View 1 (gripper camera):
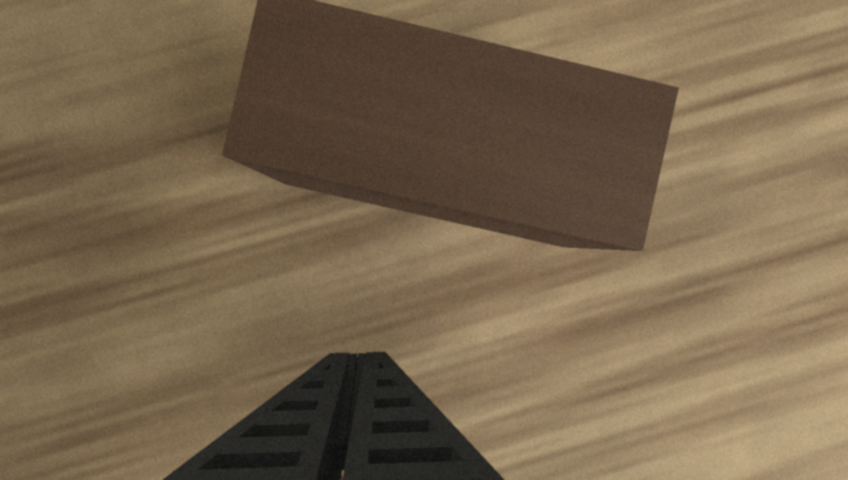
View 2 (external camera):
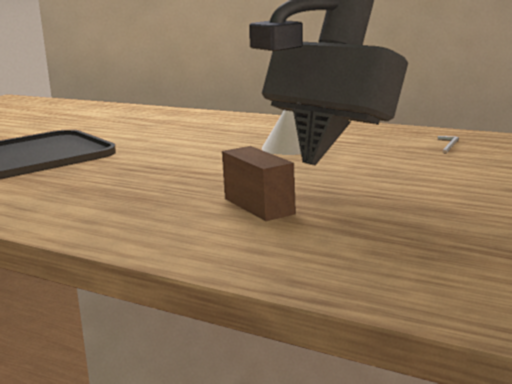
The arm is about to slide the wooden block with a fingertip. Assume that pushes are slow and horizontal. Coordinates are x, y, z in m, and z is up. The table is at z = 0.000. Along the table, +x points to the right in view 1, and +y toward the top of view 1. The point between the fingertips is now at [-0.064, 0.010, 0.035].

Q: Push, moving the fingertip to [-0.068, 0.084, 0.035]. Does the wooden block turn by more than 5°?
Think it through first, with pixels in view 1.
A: The push goes from [358, 364] to [341, 33].
In view 1, it goes mostly up.
The center of mass is at [444, 145]. Projected to the push's height, it's at [447, 137].
The push's line passes left of the center of mass.
Pushing up, left of the center of mass, turns it clockwise.
Answer: Yes

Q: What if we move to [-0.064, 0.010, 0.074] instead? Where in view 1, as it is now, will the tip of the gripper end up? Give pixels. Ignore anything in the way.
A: [333, 430]
